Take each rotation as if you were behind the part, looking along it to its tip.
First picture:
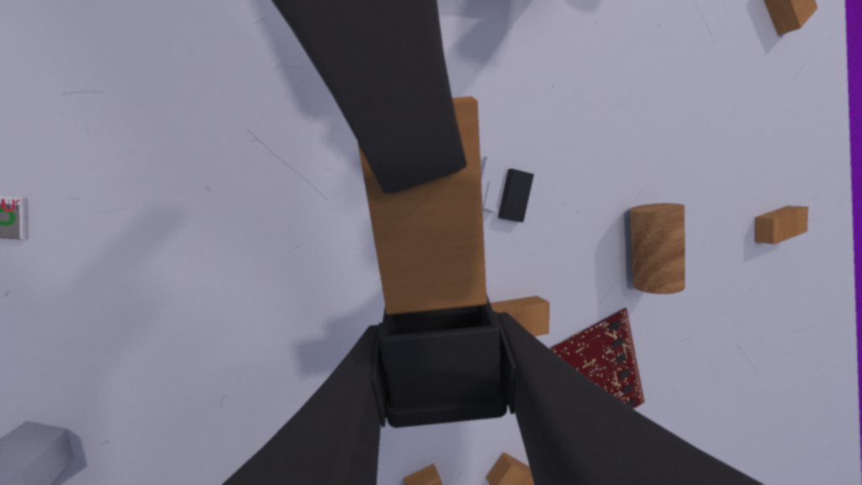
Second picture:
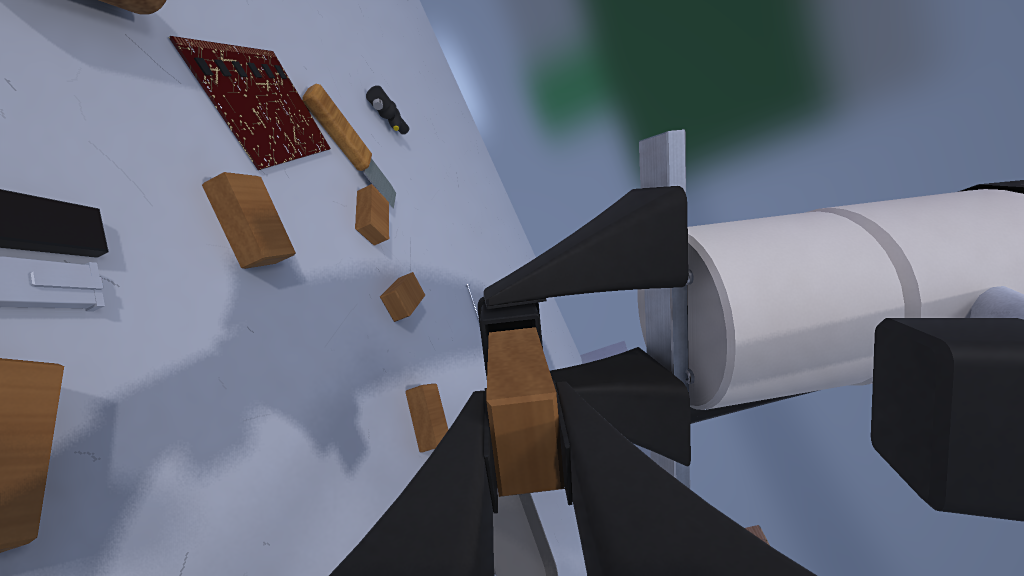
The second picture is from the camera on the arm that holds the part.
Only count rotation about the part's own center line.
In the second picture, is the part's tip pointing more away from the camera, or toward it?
Away
